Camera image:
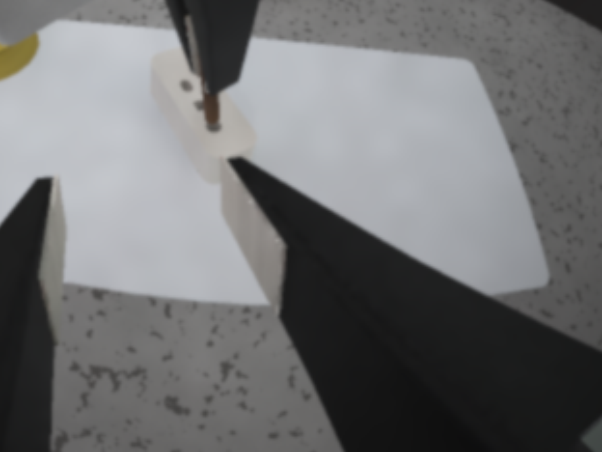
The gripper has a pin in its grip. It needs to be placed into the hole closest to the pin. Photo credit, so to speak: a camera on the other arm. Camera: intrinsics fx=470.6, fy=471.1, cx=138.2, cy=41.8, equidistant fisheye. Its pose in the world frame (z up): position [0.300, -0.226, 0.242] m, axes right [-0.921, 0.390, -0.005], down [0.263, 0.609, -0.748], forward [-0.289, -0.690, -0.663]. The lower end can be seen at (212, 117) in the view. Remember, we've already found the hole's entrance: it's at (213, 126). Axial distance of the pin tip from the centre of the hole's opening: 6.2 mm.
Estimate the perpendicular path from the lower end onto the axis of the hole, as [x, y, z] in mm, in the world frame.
[-0.6, 2.0, 0.0]
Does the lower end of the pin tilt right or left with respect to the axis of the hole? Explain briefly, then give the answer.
Lower end at (212, 117)
10 mm back along its center line: (211, 108)
If it were straight, that would be at (214, 106)
The difference has a component of 2.2 px left
At about 1.79 px/mm, that's 2.2 / 1.79 = 1.2 mm
Its top leans asin(1.2 / 10) = 7° that way, so its lower end points right
=> right
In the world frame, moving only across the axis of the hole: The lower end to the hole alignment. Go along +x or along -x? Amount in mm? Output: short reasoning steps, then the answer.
Move right ≈ 1.7 mm, along [-0.80, 0.60, 0.00]
Move farther from the camera ≈ -1.2 mm, along [-0.60, -0.80, 0.00]
x: 1.7 × -0.8 + -1.2 × -0.6 = -0.6 mm
=> 0.6 mm -x
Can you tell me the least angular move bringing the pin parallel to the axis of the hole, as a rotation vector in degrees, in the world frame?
[3, -12, 0]
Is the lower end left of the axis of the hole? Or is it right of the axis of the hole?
left
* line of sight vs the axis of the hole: 39°
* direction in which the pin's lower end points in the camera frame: [0.17, 0.64, 0.75]
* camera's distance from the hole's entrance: 27.5 cm
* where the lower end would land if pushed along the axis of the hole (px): (211, 124)
